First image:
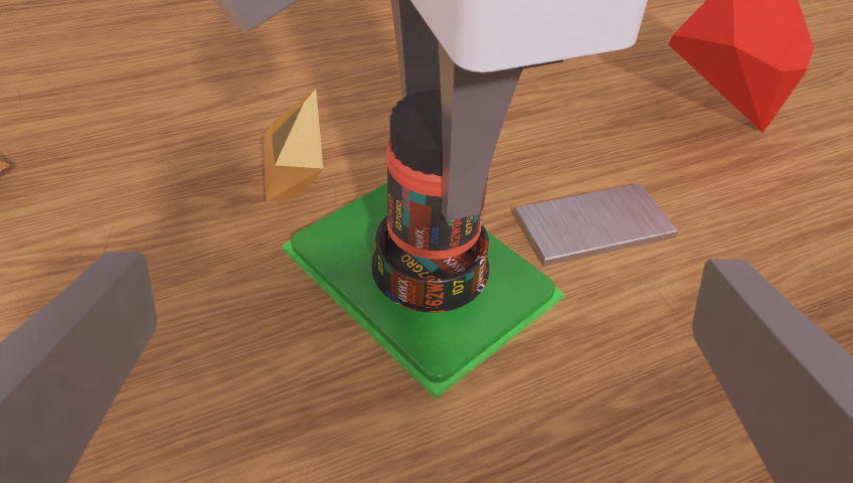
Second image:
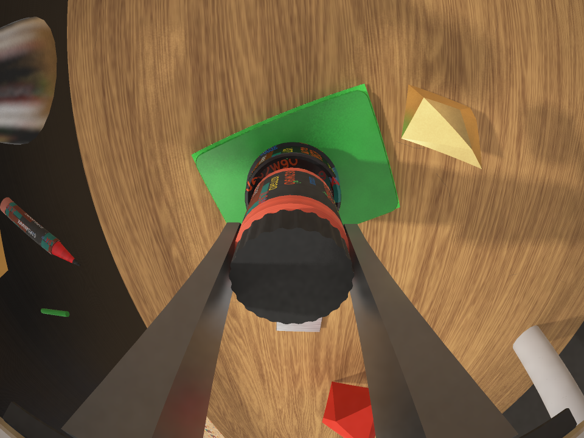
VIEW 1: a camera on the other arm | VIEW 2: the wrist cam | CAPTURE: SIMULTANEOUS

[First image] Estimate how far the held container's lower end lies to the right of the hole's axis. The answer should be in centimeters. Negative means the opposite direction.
0.04

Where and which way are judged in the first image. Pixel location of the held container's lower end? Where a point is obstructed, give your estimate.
[433, 227]

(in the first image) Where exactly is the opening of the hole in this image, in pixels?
[432, 238]

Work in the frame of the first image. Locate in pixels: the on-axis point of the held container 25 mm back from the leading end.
[436, 185]

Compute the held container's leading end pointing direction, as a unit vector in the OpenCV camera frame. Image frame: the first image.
[-0.04, 0.69, 0.72]

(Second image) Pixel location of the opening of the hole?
[293, 200]

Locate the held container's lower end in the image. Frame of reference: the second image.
[292, 206]

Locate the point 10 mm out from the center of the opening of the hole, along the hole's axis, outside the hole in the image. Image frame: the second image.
[292, 208]

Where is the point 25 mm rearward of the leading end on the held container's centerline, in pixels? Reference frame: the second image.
[292, 230]

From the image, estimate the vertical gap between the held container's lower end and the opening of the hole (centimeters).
0.70

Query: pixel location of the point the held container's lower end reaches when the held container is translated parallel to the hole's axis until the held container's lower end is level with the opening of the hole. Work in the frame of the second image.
[292, 200]

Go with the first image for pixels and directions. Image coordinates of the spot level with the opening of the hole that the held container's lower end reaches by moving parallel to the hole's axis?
[433, 238]
